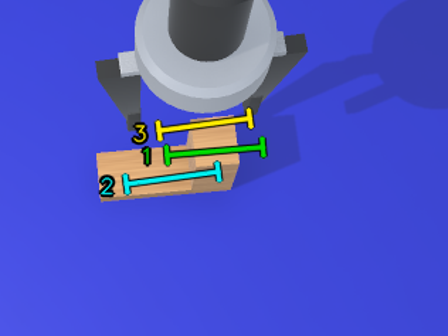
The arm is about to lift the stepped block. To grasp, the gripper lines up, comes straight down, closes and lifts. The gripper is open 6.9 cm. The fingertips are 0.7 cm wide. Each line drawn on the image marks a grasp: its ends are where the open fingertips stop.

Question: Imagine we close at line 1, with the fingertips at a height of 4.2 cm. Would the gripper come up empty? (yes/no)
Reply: no
